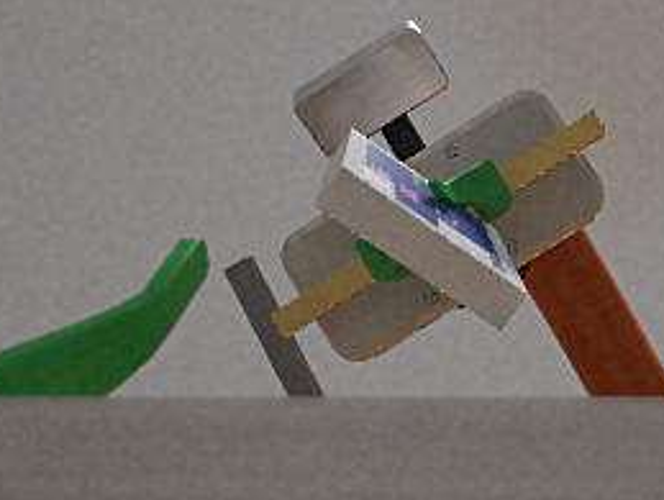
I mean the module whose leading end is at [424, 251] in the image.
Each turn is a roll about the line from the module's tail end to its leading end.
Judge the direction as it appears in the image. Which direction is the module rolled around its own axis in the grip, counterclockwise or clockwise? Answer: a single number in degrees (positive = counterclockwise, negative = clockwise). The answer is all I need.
21
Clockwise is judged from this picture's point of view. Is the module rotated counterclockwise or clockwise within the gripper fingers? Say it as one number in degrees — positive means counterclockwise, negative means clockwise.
21
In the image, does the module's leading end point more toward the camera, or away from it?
toward
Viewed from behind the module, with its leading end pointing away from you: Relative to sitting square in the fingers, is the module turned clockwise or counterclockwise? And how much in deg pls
clockwise, 21°
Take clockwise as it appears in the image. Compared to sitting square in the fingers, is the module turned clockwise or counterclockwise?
counterclockwise
